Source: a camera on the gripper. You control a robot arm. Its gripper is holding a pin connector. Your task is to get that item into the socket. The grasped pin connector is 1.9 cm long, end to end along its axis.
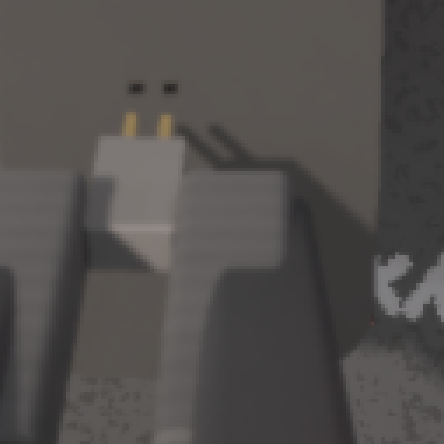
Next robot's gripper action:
It's lined up and straight, so slide it straight in.
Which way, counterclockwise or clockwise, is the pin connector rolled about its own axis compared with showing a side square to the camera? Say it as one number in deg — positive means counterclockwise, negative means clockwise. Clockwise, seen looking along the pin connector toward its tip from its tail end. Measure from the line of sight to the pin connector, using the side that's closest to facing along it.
8
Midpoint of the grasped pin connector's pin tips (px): (149, 119)
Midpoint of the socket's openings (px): (154, 90)
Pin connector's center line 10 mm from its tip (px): (139, 185)
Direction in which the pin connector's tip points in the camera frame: [0.01, -0.40, 0.92]
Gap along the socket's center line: 4.9 mm
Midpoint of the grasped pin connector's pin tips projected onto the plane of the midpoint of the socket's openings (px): (153, 89)
